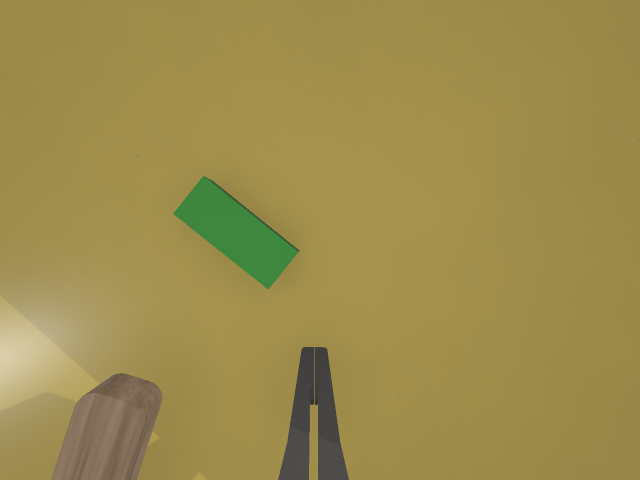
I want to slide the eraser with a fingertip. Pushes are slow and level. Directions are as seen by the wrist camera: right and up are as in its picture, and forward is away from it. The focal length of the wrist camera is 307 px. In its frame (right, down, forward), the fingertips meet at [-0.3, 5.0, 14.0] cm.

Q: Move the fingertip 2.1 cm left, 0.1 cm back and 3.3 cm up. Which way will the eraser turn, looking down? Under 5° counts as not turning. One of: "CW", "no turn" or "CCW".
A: no turn

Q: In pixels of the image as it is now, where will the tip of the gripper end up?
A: [267, 278]

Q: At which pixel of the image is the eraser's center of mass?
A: [239, 233]
